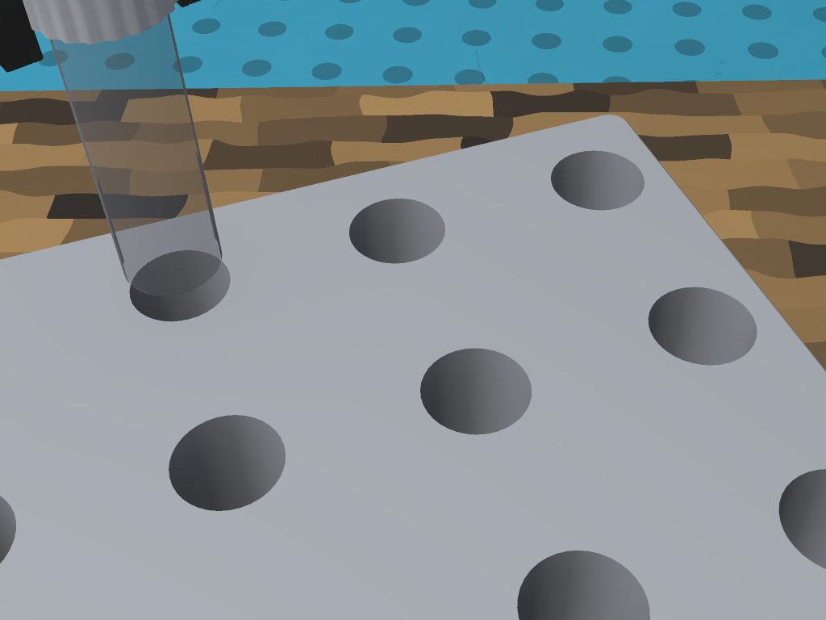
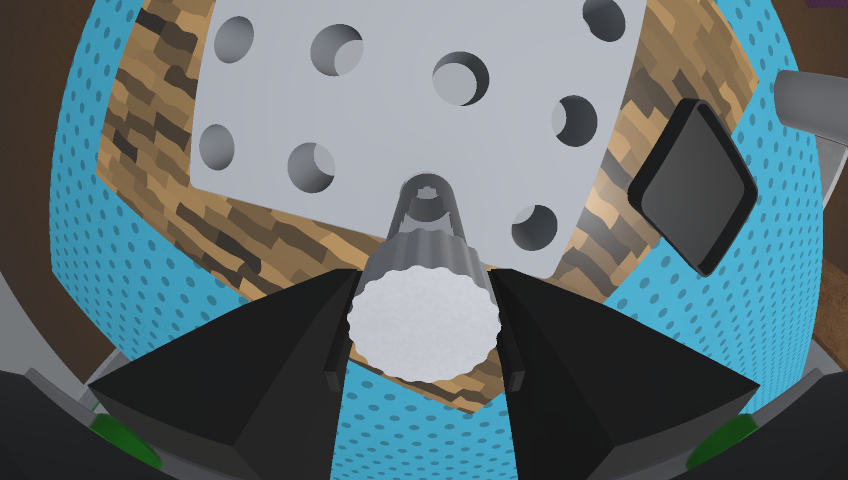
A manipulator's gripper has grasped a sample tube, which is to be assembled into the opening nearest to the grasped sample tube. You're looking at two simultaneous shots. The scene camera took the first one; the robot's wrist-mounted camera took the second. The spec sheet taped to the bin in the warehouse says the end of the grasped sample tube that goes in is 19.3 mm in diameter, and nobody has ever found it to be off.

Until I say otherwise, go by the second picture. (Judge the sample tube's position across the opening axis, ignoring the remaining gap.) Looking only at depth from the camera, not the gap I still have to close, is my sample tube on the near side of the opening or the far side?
It's on the near side.
